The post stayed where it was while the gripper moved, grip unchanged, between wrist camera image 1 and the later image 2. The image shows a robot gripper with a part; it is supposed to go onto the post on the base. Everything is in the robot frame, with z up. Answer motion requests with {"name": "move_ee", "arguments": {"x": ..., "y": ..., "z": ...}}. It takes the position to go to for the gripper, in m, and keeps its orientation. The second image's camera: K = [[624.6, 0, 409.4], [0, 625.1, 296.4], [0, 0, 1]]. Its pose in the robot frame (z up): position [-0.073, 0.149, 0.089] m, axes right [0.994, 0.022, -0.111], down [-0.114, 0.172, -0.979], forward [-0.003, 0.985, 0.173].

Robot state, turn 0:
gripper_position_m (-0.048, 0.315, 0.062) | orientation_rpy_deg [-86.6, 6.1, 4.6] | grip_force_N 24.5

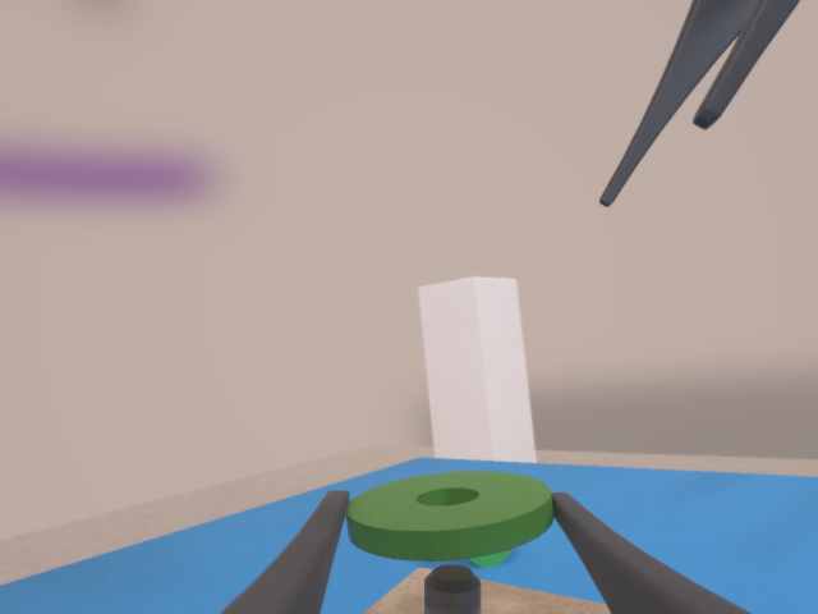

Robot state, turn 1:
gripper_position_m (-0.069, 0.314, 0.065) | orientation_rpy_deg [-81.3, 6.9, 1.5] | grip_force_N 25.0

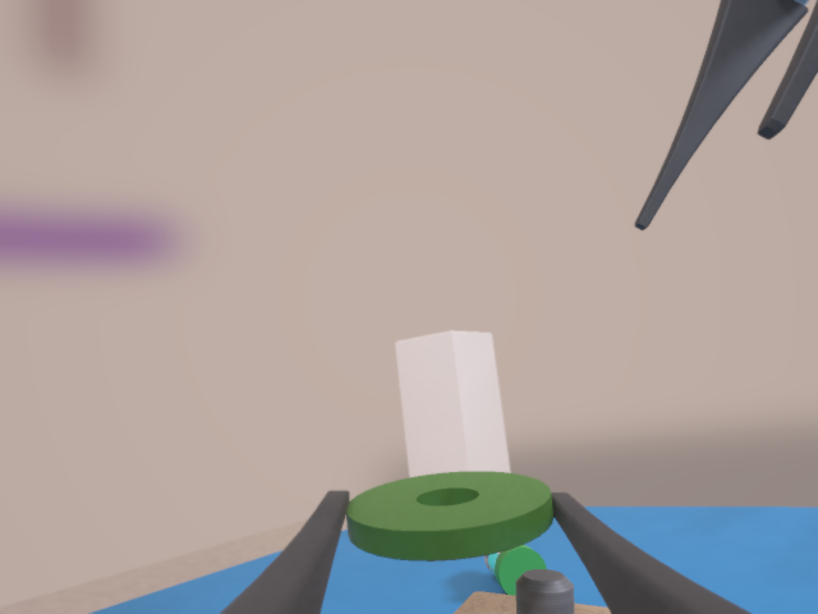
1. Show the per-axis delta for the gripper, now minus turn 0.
(-0.021, -0.001, 0.003)

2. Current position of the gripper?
(-0.069, 0.314, 0.065)

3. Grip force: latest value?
25.0 N
